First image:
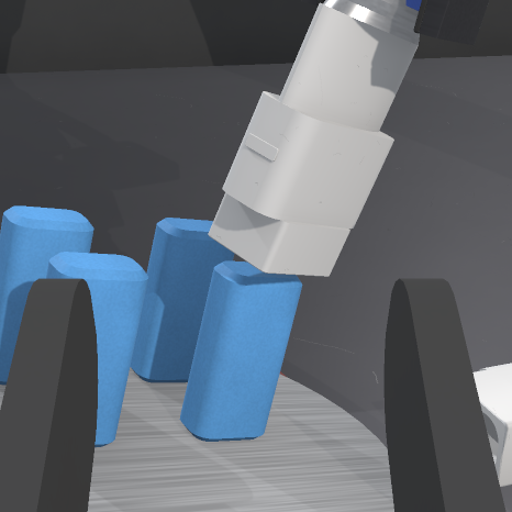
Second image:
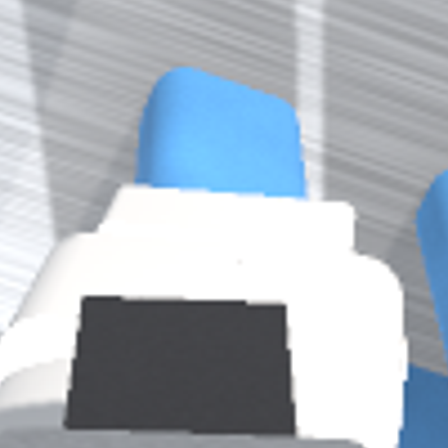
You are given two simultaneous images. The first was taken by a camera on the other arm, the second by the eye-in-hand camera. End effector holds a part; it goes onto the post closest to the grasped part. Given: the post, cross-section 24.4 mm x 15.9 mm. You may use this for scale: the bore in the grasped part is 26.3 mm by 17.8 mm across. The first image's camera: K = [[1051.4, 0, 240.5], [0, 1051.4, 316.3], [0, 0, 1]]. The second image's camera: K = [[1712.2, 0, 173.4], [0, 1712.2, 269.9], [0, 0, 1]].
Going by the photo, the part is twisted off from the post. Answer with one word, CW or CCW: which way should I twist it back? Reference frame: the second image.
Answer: CW
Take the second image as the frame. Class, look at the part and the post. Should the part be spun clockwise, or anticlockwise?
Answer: clockwise
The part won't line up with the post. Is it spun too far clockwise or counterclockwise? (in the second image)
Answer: It's spun 18° too far counterclockwise.
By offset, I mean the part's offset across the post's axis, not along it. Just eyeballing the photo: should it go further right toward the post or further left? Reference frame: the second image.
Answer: It should go further left.
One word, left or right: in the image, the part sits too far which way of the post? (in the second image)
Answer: right
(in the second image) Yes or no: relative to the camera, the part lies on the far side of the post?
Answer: No
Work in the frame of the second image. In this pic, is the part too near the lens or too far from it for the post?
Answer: Too near
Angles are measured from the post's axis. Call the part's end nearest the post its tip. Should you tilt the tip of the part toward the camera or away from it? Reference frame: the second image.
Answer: toward
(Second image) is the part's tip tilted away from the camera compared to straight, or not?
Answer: yes
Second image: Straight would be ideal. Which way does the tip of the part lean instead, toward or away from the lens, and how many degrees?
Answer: Away from the lens, 8°
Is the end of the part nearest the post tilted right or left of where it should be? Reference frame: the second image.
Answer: right
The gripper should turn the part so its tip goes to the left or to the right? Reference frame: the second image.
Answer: So the tip goes to the left.
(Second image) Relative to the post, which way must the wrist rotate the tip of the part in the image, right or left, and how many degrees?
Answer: Left, 6 degrees
